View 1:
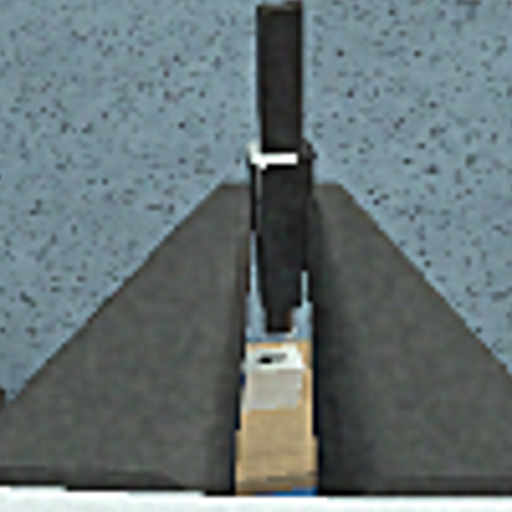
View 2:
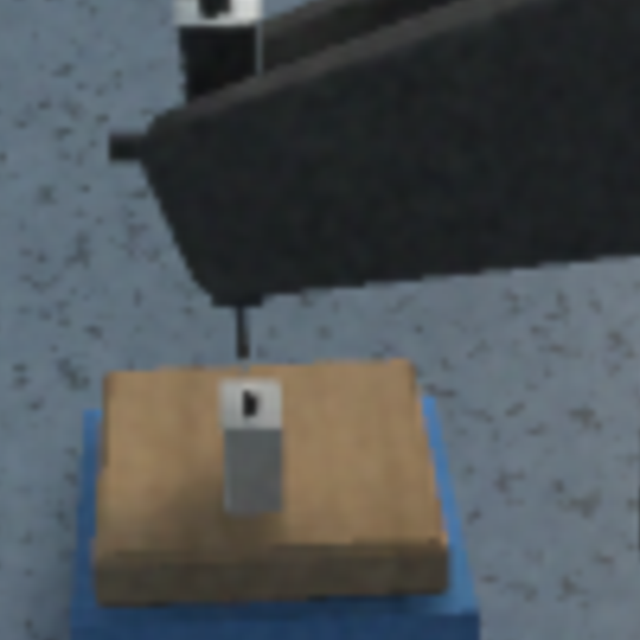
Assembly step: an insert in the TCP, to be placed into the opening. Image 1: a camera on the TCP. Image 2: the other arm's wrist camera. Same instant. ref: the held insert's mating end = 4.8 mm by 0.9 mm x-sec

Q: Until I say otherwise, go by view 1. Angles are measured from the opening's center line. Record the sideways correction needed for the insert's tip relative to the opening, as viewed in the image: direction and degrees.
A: Left, 6.8°
